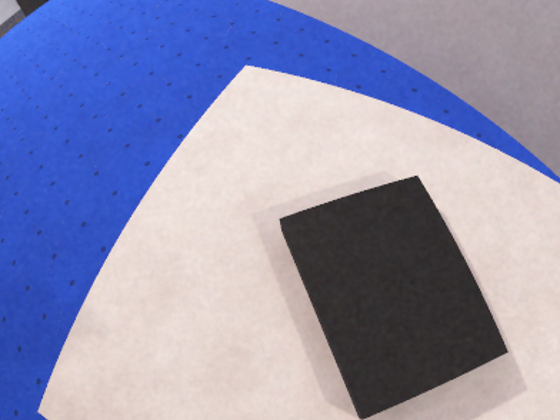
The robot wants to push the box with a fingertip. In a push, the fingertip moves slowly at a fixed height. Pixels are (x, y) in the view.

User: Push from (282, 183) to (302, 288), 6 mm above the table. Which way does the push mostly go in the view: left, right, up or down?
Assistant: down

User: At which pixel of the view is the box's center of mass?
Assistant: (393, 287)

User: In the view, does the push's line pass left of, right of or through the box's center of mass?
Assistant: Left of it

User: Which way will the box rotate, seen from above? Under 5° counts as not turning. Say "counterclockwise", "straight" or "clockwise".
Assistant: counterclockwise
